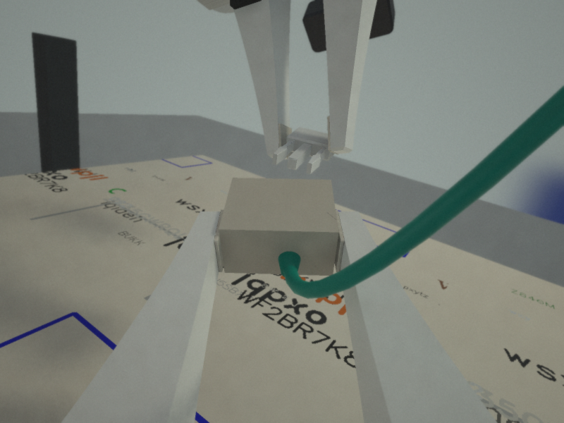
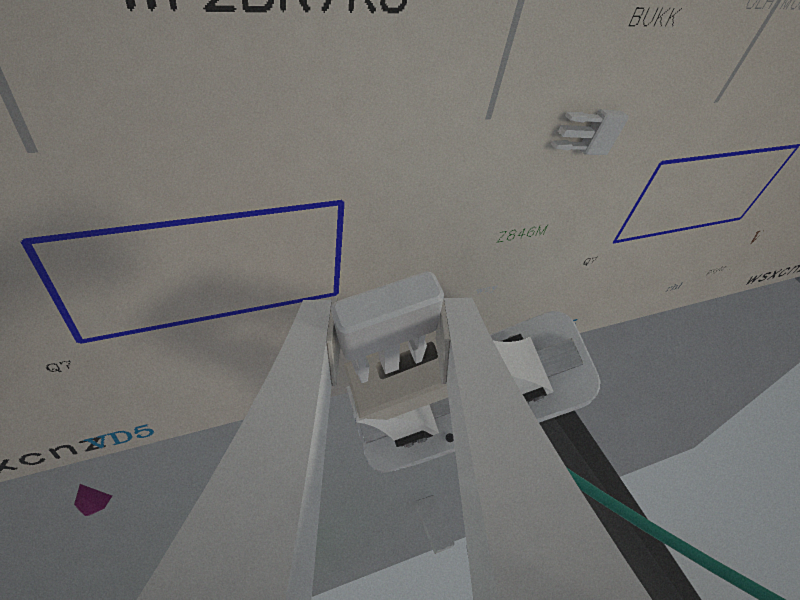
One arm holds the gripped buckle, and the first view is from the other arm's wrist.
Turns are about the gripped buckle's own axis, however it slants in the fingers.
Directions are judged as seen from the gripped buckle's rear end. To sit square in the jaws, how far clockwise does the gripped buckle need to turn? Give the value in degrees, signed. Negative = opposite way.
20
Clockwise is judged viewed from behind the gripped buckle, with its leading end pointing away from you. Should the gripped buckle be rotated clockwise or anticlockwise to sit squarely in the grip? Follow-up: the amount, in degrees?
clockwise, 20°
